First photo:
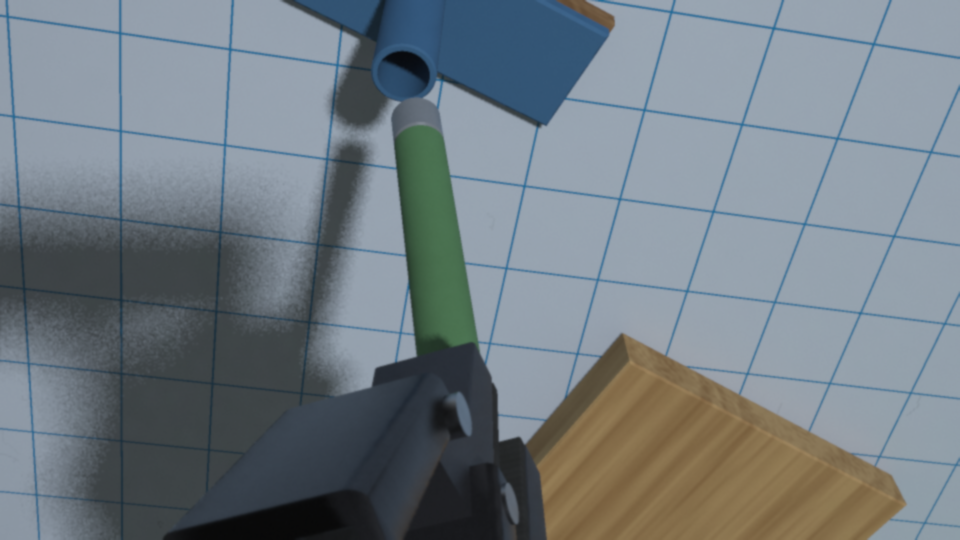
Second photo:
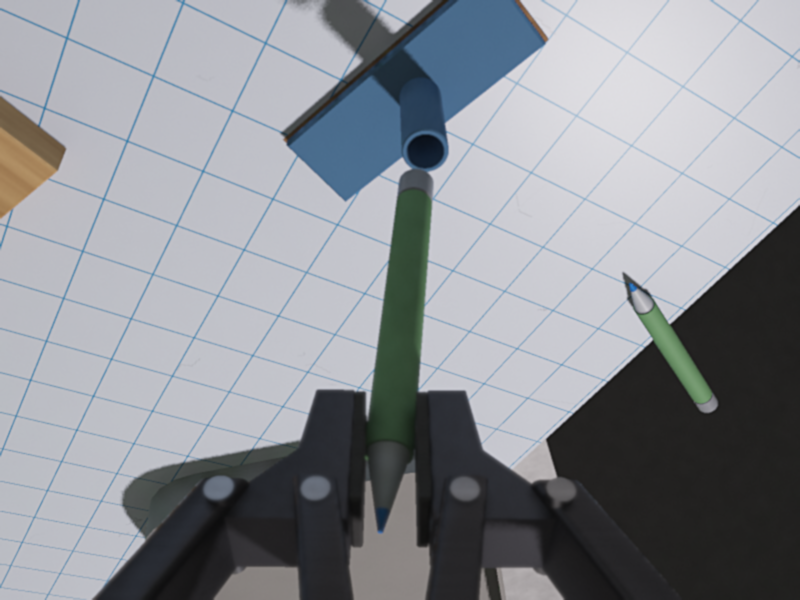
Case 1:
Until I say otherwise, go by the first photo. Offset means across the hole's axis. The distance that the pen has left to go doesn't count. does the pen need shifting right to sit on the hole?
no
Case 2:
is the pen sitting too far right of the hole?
yes
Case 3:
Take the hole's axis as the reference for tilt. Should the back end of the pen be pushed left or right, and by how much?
Left, 8.8°
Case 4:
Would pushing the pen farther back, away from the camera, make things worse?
Yes
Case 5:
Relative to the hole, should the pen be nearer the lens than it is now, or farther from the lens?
Nearer
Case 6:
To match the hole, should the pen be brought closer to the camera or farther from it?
Closer
